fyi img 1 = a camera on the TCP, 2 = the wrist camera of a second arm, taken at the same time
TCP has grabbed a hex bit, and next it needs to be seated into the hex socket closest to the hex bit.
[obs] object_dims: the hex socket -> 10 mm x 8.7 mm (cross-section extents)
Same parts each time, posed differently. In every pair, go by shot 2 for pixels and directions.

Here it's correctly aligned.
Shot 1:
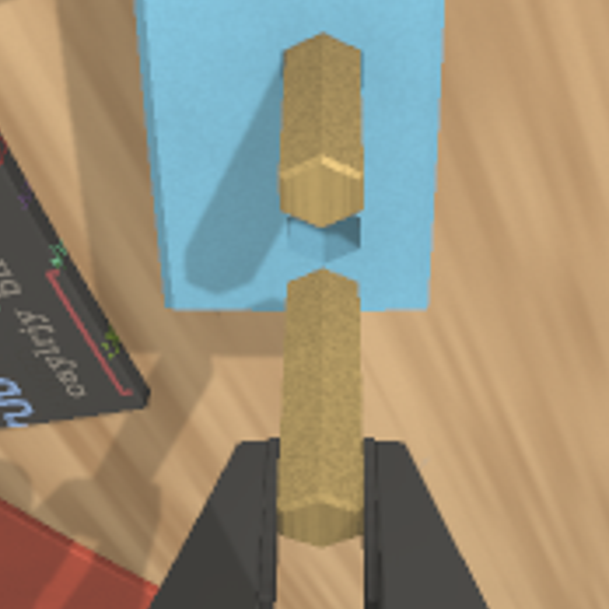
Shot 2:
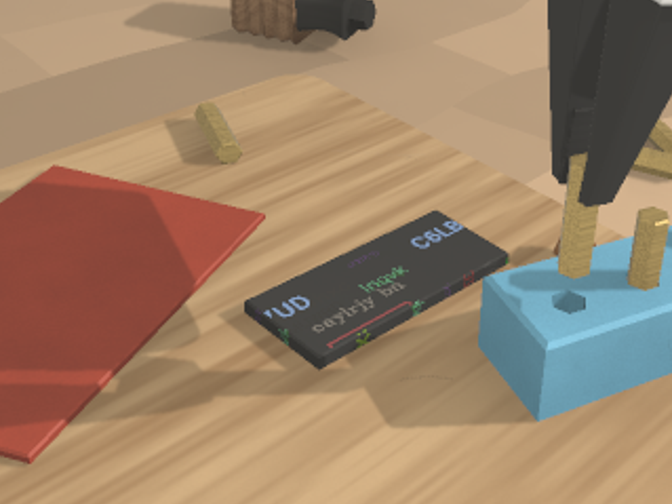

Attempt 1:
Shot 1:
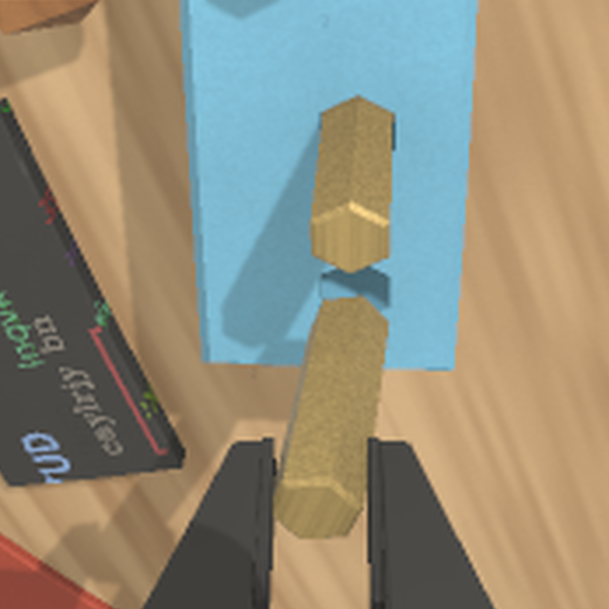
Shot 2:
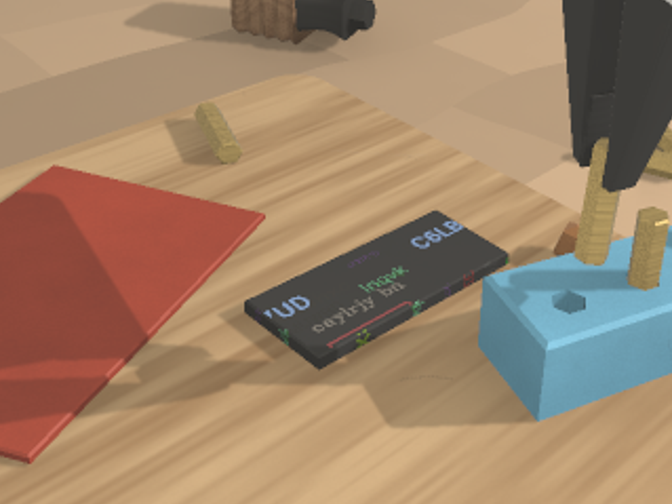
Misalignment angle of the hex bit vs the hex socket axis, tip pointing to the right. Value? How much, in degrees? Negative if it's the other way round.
-2
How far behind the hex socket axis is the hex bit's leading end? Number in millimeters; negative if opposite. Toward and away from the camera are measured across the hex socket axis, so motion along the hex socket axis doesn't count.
3.3
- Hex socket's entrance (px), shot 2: (569, 302)
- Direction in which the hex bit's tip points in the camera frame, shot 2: [-0.16, 0.90, 0.41]
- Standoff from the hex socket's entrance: 12.3 mm

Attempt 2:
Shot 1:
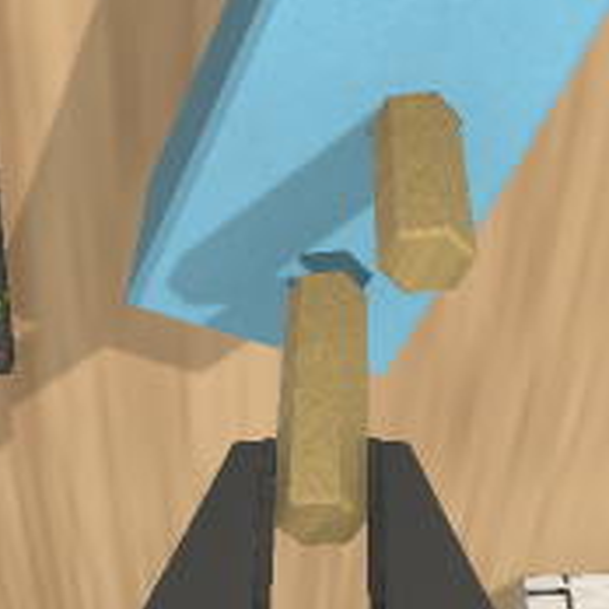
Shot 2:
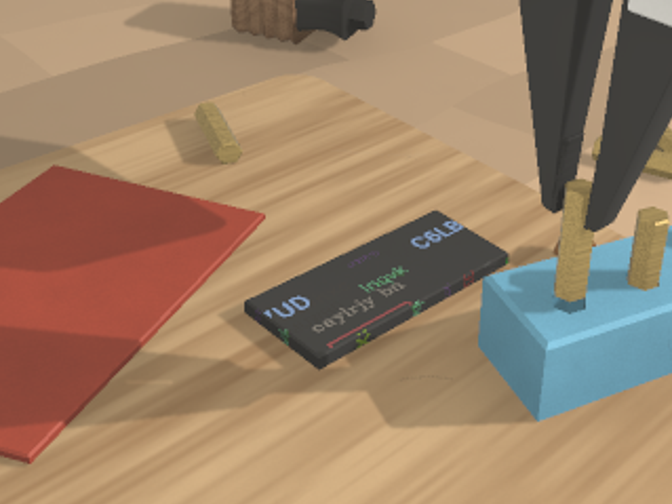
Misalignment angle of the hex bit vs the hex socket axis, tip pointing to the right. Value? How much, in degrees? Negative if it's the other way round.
0
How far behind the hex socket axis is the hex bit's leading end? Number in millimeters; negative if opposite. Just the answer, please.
0.3
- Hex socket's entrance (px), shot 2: (569, 302)
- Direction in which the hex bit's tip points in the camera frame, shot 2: [-0.11, 0.86, 0.50]
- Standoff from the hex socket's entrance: 2.7 mm

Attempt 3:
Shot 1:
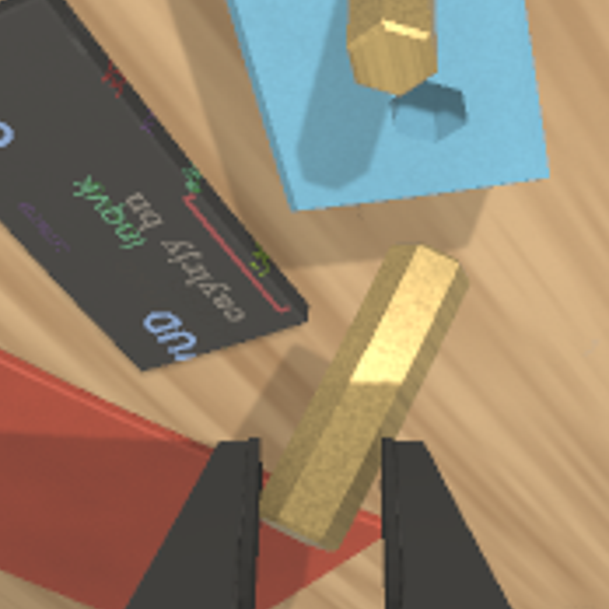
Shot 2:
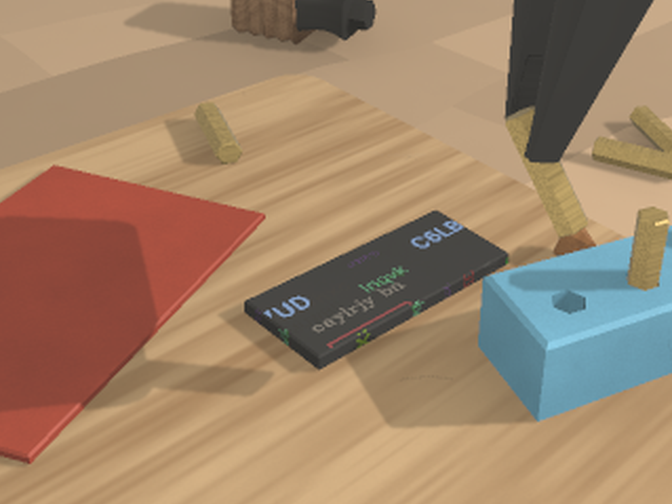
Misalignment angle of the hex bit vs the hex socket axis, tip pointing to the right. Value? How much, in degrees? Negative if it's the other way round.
31
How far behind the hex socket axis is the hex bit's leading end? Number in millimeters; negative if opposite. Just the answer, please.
-0.8
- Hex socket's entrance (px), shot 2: (569, 302)
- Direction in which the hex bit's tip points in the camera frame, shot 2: [0.40, 0.88, 0.25]
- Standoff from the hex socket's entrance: 23.0 mm

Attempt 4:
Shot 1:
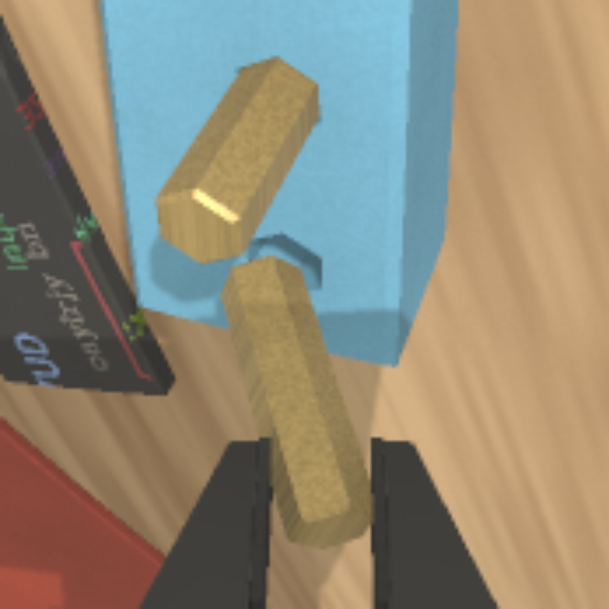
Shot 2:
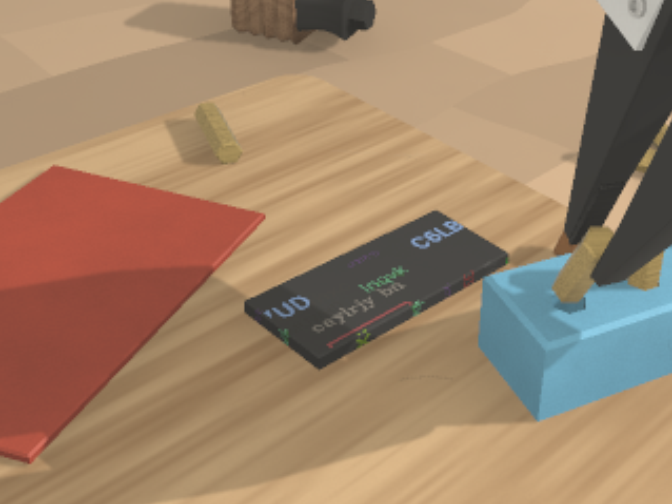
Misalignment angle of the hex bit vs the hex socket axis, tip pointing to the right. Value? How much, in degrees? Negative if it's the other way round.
-12
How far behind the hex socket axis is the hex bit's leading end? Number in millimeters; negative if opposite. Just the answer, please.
1.6
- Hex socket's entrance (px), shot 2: (569, 302)
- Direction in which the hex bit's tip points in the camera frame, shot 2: [-0.27, 0.43, 0.86]
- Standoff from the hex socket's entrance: 3.1 mm
